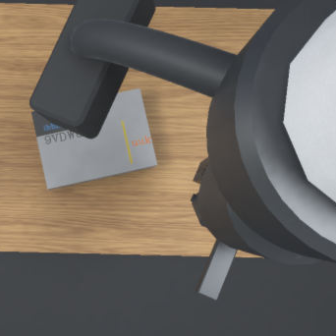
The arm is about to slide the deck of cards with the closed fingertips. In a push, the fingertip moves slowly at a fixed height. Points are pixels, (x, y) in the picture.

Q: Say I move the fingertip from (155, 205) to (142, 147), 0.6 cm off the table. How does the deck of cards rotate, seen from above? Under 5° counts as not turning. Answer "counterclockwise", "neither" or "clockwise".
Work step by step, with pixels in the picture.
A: In the picture, it goes mostly up.
The center of mass is at (94, 139).
The push's line passes right of the center of mass.
Pushing up, right of the center of mass, turns it counterclockwise.
Answer: counterclockwise
